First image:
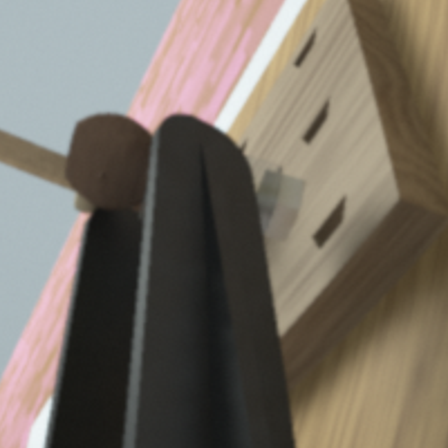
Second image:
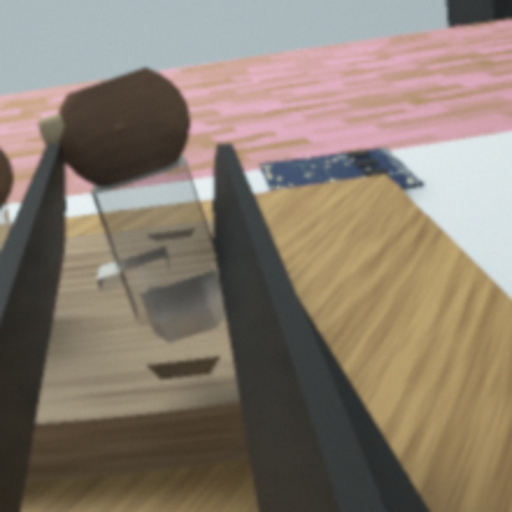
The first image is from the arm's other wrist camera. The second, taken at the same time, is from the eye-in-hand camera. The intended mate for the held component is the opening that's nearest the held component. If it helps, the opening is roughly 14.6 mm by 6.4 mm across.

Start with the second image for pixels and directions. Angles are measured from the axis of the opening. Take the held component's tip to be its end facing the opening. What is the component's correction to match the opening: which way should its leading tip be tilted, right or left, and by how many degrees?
Left, 11 degrees
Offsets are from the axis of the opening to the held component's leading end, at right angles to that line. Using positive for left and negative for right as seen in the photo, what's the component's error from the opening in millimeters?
-2.3 mm
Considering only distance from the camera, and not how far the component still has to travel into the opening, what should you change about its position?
Move it farther from the camera
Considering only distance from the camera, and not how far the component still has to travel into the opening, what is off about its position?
It is too close to the camera
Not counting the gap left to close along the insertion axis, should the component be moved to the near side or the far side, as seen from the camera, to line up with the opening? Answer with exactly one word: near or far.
far
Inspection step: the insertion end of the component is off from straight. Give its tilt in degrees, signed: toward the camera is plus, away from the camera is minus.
7°
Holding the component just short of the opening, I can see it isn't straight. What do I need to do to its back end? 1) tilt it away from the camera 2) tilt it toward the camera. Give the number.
2
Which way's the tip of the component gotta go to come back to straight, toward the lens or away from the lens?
Away
